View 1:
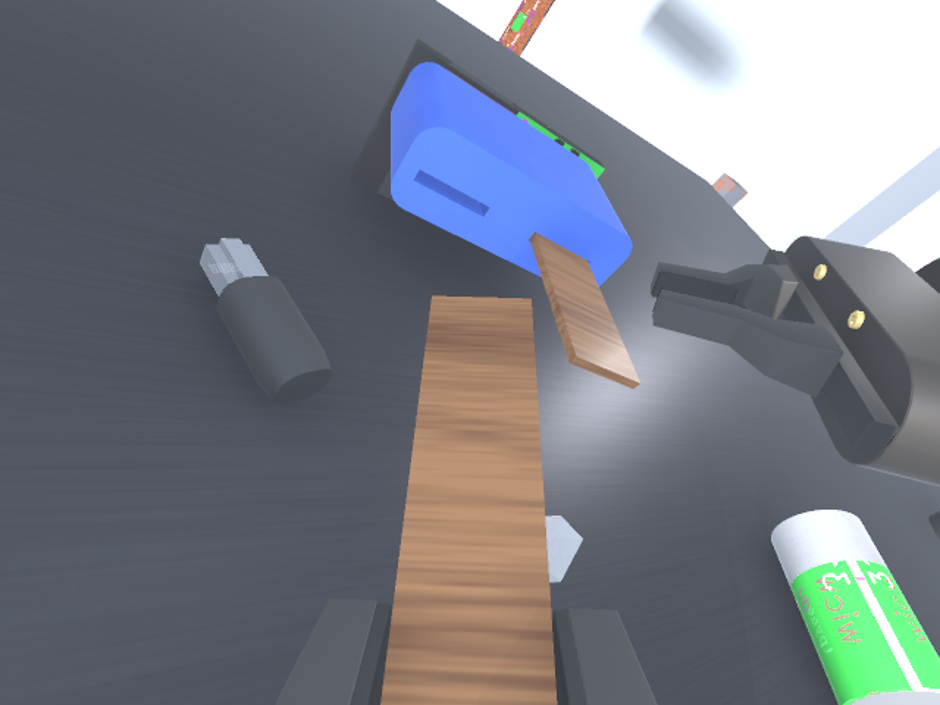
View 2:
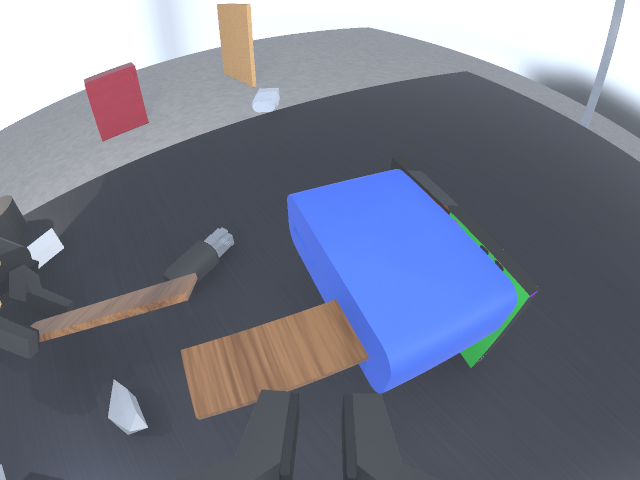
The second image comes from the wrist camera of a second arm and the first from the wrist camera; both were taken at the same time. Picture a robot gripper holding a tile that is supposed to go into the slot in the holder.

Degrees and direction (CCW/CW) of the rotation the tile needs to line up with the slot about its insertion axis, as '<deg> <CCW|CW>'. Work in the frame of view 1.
33 CW
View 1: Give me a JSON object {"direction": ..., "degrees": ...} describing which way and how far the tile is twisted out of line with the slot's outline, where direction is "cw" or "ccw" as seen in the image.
{"direction": "ccw", "degrees": 33}
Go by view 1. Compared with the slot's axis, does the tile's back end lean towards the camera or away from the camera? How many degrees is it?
1° away
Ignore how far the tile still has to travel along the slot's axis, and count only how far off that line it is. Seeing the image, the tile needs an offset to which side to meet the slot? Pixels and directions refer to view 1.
The left
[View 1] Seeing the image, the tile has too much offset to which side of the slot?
The right
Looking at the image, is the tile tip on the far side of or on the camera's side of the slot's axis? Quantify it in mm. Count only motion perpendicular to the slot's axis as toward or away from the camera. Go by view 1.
2.7 mm to the far side
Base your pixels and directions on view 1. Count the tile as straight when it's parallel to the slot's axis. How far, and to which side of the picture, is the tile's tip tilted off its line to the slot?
8° to the right
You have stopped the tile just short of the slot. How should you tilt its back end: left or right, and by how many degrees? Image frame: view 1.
Right, 8°
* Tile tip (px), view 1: (481, 301)
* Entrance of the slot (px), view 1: (452, 194)
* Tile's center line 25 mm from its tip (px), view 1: (479, 378)
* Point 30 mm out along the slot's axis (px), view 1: (461, 249)
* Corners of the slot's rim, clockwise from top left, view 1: (419, 169), (490, 207), (483, 217), (413, 180)
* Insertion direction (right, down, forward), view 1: [-0.10, -0.72, 0.68]
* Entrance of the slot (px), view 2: (303, 243)
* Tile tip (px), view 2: (192, 285)
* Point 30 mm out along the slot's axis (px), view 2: (235, 264)
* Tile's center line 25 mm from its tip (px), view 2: (138, 301)
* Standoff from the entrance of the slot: 49.2 mm
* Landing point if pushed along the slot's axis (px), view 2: (306, 250)
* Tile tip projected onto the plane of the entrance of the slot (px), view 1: (463, 200)
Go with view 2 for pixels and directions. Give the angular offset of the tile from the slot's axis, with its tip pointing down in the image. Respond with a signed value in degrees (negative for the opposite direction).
0
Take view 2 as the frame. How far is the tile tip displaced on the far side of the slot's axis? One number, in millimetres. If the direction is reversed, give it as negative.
-2.5
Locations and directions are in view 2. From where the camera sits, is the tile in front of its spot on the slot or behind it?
in front
